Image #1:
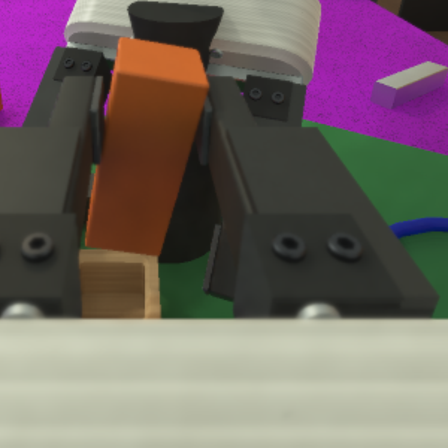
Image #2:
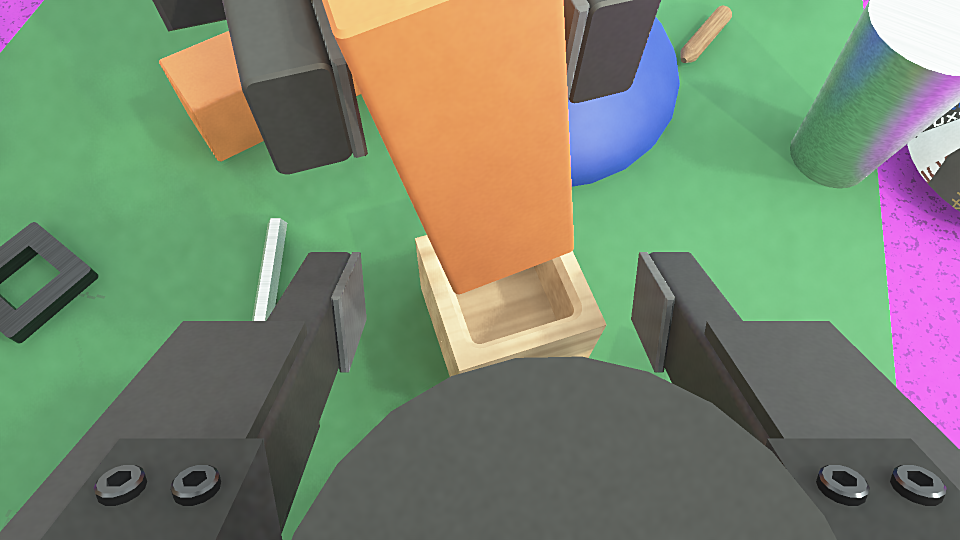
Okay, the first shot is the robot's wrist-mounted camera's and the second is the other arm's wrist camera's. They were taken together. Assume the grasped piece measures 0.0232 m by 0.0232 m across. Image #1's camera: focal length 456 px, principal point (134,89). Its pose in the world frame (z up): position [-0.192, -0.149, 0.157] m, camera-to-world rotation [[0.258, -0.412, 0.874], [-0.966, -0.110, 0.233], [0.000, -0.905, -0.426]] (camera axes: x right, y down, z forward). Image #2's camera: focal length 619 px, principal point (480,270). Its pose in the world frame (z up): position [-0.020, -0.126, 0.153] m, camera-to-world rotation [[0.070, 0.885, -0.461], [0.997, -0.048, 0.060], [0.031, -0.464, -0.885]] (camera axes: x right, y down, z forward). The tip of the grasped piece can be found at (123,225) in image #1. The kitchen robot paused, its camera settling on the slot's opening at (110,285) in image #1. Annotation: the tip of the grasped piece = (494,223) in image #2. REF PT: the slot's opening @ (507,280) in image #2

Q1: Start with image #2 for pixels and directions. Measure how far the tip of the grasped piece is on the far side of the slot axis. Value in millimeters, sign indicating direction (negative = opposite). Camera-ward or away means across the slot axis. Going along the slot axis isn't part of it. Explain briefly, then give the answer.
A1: Image #2: tip at (494,223), slot at (507,280)
Image #1: tip at (123,225), slot at (110,285)
Let g be the gap along the axis, d the offset away from image #2's camera, and s the offset to the right in image #2
s ≈ -4.2 mm
In image #2 it looks 10.1 mm out along the axis: 0.45 g + 0.89 d + 0.03 s = 10.1
In image #1 it looks 17.9 mm out along the axis: 0.66 g - 0.64 d + 0.38 s = 17.9
Solving: g = 27.3 mm, d = -2.3 mm
=> -2.3

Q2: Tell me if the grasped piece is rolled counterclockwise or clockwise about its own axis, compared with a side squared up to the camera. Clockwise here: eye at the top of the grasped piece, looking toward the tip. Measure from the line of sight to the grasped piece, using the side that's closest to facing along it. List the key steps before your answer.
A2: Across its tip, its midline runs from (439,244) to (549,202)
Square to the camera, that would run from (437,238) to (551,208)
So it's rolled about 7° counterclockwise
=> counterclockwise

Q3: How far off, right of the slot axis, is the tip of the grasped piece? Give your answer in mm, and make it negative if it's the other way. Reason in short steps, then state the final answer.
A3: Tip at (494,223), slot at (507,280)
Gap along the axis ≈ 27.1 mm
Pushed straight in, it lands at (488,287)
Its miss has a component of 18.5 px left
Scale that way ≈ 4.4 px/mm
Offset = 18.5 / 4.4 = 4.2 mm
=> -4.2

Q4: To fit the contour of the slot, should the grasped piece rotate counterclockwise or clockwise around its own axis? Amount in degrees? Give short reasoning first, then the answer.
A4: Across its tip, its midline runs from (439,244) to (549,202)
Matched to the slot, that would run from (439,244) to (549,202)
So it's rolled about 0°
=> 0 degrees

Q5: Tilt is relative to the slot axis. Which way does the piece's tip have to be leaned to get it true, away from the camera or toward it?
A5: Toward

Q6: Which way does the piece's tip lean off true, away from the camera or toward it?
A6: Away

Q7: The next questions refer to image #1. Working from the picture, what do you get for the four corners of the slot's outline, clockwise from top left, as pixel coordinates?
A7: (79,259), (144,259), (145,316), (70,316)

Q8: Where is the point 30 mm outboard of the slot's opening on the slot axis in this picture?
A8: (108,218)

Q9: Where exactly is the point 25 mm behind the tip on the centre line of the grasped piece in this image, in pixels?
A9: (137,163)

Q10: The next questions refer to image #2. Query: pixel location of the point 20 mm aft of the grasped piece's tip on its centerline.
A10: (477,159)

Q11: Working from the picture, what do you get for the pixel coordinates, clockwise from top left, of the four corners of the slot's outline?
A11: (440,249), (538,223), (577,311), (474,343)

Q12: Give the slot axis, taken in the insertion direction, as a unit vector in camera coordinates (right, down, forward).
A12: [-0.03, 0.46, 0.89]

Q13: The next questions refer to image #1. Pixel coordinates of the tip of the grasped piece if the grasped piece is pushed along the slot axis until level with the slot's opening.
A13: (124,285)
